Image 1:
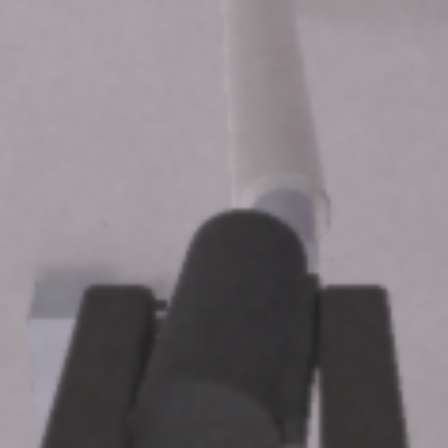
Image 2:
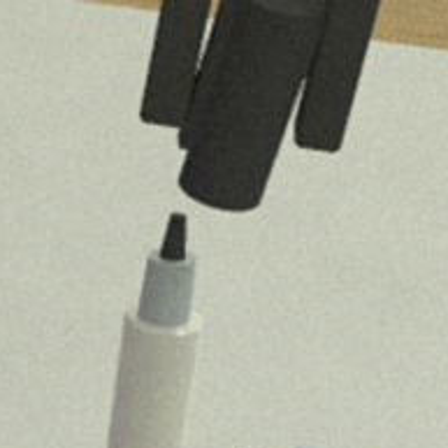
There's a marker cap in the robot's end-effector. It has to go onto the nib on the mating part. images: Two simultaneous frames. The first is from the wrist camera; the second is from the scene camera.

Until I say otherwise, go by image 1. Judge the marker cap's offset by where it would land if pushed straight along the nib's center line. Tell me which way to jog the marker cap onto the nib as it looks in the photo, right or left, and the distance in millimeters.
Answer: Right, 5.6 millimeters
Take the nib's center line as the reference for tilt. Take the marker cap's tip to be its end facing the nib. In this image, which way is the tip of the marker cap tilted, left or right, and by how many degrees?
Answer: Right, 9 degrees
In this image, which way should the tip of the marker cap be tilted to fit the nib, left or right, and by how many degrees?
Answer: Left, 9 degrees
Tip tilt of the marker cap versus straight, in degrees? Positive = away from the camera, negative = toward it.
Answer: +5°
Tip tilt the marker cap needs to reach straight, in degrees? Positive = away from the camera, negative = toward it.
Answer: -5°
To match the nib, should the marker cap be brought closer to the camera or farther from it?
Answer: Farther
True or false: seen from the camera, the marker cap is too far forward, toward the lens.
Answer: True
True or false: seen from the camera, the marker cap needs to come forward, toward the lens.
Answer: False
